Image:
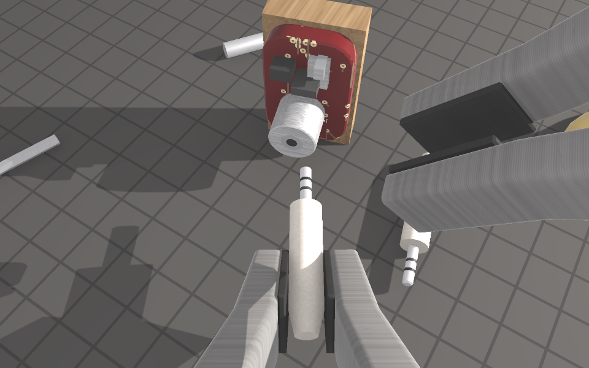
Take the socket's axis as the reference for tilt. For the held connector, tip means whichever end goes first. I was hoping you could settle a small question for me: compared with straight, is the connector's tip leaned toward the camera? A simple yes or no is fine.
No

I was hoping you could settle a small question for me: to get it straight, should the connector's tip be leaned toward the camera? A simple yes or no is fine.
Yes

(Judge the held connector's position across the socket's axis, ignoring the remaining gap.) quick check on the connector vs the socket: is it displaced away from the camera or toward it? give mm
toward the camera, 6 mm

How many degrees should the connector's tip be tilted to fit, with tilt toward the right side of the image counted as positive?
13.1°

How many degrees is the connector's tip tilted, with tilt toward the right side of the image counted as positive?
-13.1°

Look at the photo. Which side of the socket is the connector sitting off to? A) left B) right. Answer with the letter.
B

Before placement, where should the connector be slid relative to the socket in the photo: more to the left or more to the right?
It should be slid more to the left.
